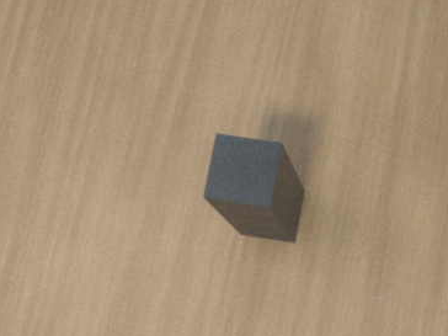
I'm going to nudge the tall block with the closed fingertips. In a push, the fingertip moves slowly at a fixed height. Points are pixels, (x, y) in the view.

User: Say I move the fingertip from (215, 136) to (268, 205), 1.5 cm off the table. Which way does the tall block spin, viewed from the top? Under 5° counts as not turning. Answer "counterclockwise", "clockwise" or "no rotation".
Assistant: no rotation

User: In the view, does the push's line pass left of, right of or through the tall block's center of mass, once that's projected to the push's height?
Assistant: Through it

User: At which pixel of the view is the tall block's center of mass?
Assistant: (259, 193)

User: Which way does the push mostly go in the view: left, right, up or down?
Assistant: down
